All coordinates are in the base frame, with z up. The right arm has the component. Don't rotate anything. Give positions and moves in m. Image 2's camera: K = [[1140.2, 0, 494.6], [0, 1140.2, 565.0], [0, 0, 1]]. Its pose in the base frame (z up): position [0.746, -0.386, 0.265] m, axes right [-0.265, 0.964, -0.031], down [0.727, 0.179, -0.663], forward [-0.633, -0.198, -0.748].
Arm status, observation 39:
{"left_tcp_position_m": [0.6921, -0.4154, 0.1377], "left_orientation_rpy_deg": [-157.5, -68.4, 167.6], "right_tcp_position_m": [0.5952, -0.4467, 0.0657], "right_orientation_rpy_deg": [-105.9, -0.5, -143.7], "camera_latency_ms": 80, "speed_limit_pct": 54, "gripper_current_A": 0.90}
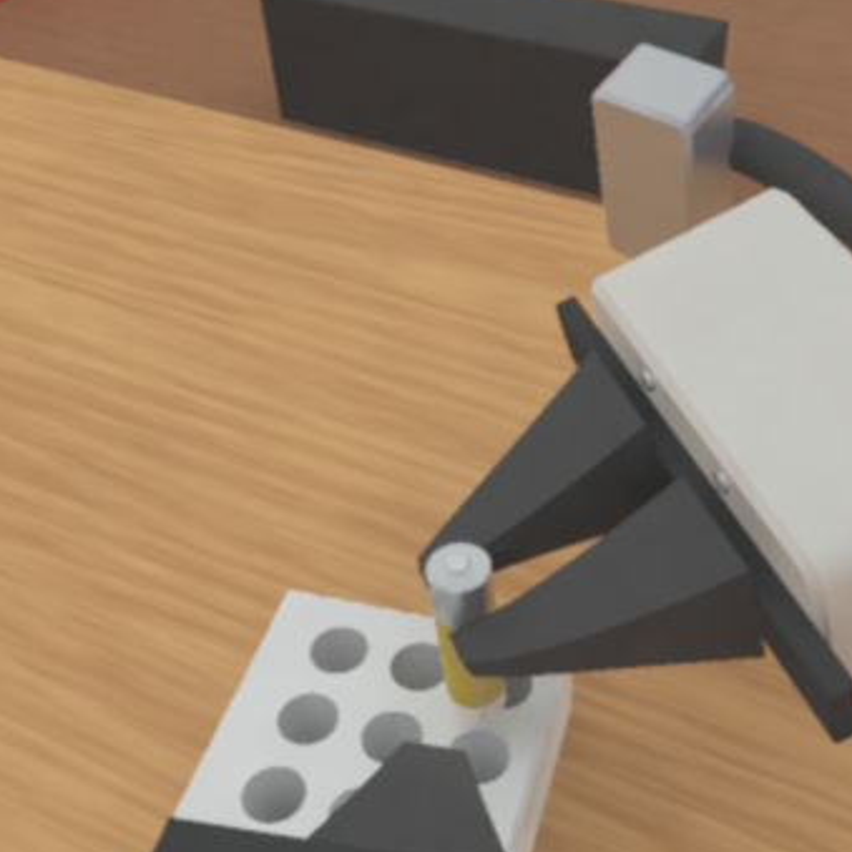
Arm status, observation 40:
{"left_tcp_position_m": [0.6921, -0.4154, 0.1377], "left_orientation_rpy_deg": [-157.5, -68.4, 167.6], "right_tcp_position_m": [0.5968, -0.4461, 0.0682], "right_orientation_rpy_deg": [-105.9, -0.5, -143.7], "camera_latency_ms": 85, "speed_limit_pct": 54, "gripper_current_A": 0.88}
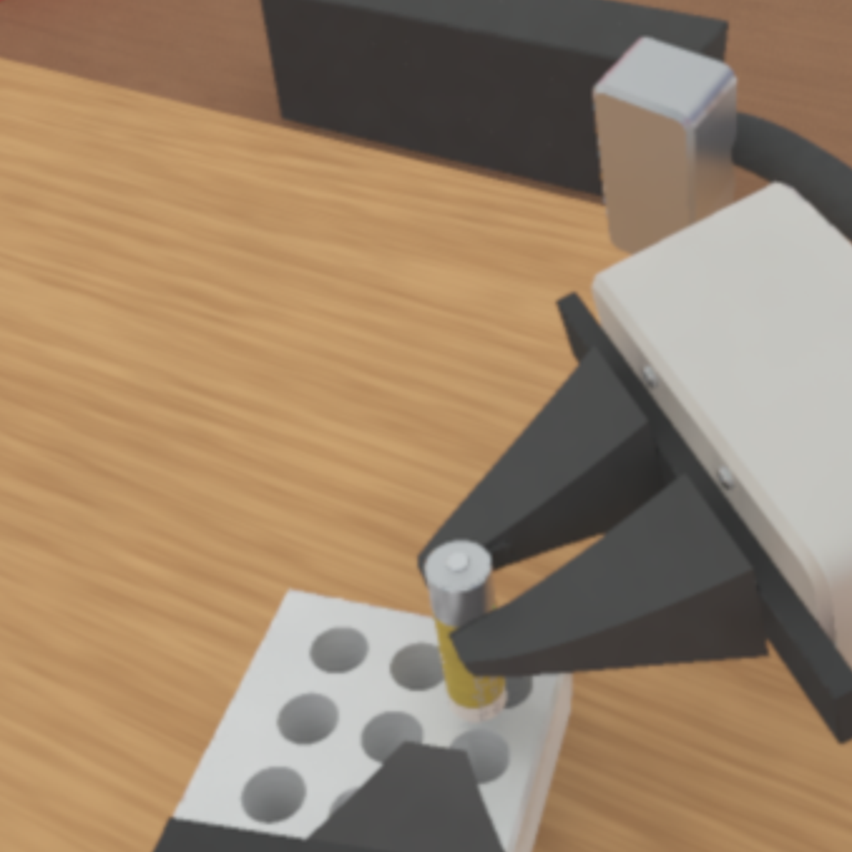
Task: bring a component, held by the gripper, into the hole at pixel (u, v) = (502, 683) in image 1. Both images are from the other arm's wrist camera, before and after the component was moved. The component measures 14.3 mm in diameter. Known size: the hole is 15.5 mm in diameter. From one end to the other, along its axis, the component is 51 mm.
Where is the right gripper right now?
[0.5968, -0.4461, 0.0682]

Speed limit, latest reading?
54%
